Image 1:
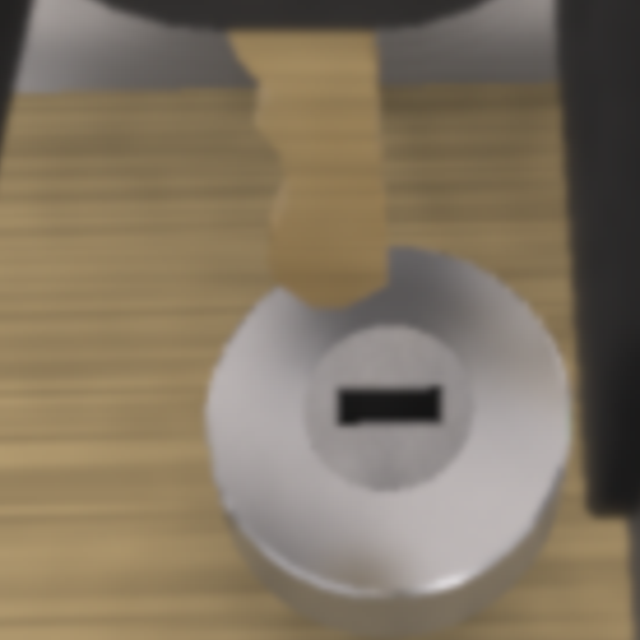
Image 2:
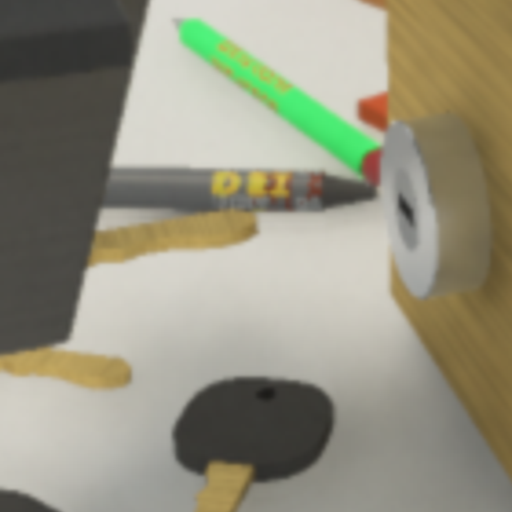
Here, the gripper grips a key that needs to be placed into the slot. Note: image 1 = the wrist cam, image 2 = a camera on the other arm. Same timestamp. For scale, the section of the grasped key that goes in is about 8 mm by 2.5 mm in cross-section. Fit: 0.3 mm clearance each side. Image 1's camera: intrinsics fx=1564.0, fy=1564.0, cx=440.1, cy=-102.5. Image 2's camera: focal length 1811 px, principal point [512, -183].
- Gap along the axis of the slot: 2.63 cm
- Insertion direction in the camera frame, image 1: [0.00, 0.67, 0.74]
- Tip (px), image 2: [256, 224]
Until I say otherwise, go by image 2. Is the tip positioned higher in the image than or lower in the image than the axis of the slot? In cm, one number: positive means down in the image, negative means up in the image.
-0.16
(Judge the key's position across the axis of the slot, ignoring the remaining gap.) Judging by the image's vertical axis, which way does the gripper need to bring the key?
Down
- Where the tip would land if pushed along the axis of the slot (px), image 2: [412, 198]
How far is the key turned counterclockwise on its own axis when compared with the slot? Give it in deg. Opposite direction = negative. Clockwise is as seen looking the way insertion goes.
-1.3
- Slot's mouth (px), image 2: [406, 209]
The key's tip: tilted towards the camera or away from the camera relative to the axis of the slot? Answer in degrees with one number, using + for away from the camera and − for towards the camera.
0.0
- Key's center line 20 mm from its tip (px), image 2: [131, 244]
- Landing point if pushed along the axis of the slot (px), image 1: [346, 448]
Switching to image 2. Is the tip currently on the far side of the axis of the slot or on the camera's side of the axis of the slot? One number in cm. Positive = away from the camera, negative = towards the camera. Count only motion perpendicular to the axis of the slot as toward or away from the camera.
-0.47
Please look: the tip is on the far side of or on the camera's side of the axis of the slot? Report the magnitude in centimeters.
Camera's side, 0.47 cm
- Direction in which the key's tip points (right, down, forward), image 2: [0.93, -0.08, 0.35]
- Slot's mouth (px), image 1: [388, 406]
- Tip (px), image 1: [328, 290]
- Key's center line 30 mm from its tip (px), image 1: [298, 18]
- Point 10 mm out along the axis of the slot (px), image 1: [385, 350]
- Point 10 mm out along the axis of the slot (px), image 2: [348, 218]
